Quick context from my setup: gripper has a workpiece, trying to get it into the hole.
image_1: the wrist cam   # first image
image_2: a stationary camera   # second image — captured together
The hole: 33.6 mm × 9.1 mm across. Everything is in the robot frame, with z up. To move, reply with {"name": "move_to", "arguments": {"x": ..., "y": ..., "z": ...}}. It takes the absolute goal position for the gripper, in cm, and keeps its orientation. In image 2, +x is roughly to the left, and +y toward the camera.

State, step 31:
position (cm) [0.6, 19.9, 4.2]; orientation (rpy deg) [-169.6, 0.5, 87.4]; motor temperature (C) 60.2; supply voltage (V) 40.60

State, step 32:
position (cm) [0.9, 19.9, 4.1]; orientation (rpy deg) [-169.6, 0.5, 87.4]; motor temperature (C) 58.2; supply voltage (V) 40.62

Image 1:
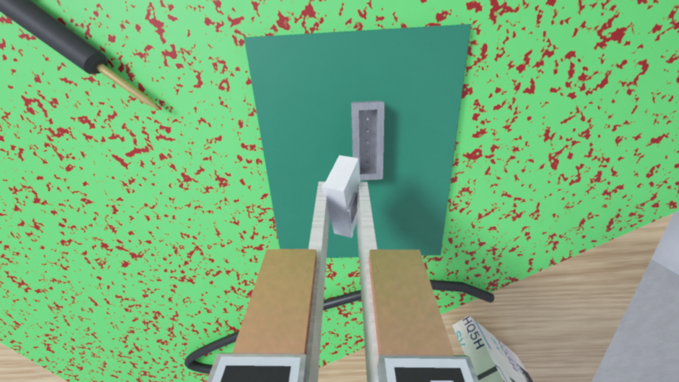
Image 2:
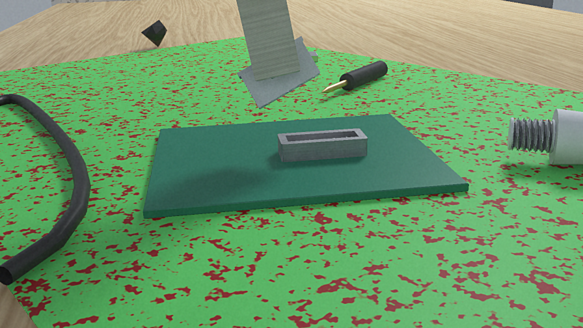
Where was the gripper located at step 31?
[0.6, 19.9, 4.2]
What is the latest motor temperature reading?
58.2 C
